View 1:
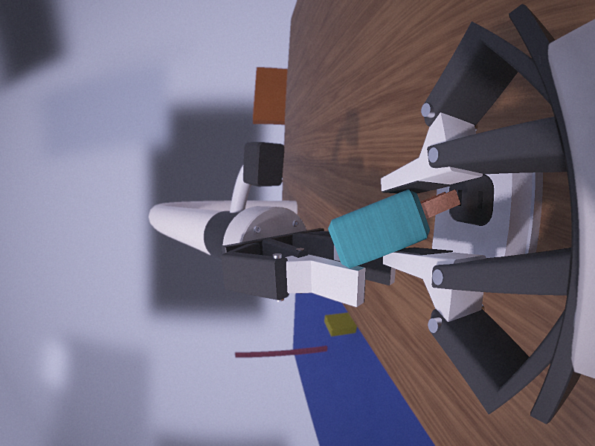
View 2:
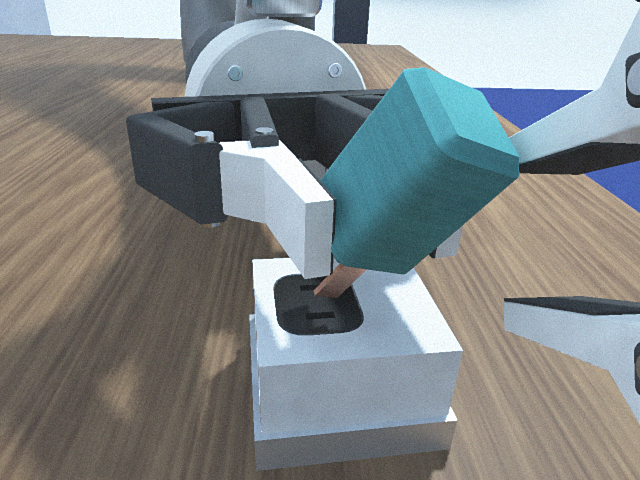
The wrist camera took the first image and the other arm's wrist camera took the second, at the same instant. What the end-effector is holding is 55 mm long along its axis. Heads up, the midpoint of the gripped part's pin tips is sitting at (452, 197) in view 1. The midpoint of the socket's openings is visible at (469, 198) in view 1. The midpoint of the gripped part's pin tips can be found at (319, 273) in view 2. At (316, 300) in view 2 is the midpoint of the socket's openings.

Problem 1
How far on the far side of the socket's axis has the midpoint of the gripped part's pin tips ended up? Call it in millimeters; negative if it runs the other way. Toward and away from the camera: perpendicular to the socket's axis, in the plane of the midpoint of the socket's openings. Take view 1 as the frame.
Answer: 2.2

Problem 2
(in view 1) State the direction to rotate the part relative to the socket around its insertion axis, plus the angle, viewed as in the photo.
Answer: clockwise, 10°

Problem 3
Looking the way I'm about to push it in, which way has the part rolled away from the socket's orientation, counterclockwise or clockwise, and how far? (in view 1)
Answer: Counterclockwise, 10°.

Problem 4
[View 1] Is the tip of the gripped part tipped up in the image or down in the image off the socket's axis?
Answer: Up

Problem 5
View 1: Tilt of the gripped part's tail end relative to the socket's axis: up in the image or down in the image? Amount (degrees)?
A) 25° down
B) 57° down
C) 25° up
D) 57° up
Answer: A

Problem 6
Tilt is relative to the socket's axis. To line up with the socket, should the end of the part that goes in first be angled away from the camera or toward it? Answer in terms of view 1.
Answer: away

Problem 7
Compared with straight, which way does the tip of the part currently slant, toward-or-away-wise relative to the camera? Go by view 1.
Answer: Toward the camera

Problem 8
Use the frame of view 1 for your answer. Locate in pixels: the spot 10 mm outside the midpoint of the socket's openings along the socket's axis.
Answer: (455, 197)

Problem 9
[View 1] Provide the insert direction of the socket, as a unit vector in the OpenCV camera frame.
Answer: [0.98, 0.00, 0.19]

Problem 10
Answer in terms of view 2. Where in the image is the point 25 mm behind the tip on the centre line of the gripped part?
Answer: (375, 213)

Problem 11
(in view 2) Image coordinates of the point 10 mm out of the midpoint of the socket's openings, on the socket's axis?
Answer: (317, 268)

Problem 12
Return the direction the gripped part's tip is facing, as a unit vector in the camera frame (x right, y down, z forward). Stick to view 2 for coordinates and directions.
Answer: [-0.49, 0.57, 0.66]

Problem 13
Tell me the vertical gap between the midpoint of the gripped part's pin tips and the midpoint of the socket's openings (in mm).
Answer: 10.0

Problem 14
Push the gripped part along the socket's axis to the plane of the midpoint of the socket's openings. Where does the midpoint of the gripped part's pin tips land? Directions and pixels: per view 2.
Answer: (318, 305)

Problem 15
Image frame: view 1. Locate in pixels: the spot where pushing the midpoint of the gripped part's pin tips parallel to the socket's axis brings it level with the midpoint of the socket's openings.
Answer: (466, 198)
